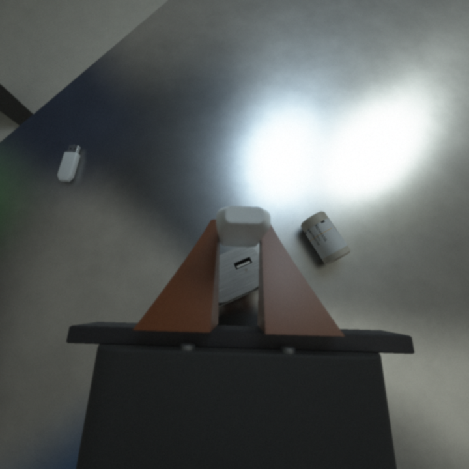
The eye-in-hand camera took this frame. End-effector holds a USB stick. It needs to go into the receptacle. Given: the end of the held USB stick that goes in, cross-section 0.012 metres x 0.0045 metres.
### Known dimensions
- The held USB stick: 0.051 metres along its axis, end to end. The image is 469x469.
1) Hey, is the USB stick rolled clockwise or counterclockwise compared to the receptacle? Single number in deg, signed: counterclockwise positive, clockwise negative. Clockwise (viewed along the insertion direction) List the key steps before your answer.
Across its lower end, its midline runs from (226, 242) to (249, 243)
Matched to the receptacle, that would run from (227, 247) to (248, 238)
So it's rolled about 25° clockwise
=> -25
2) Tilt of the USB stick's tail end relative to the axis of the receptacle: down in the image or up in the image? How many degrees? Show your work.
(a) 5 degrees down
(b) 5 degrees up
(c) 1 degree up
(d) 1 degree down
Lower end at (237, 242)
50 mm back along its center line: (244, 215)
If it were straight, that would be at (237, 203)
The difference has a component of 12.0 px down in the image
At about 2.99 px/mm, that's 12.0 / 2.99 = 4.0 mm
Its tail end leans asin(4.0 / 50) = 5° that way, so its lower end points up in the image
=> a
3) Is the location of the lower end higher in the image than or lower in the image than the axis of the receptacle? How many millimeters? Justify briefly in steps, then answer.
Lower end at (237, 242), receptacle at (242, 263)
Gap along the axis ≈ 39.8 mm
Pushed straight in, it lands at (238, 257)
Its miss has a component of 5.7 px up in the image
Scale that way ≈ 1.45 px/mm
Offset = 5.7 / 1.45 = 3.9 mm
=> 3.9 mm higher
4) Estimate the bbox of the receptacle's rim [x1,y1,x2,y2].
[233, 256, 252, 269]
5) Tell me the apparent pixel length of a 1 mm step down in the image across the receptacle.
1.5
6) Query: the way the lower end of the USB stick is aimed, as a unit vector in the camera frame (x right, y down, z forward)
[-0.03, 0.21, 0.98]
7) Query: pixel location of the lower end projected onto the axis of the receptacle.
(244, 250)
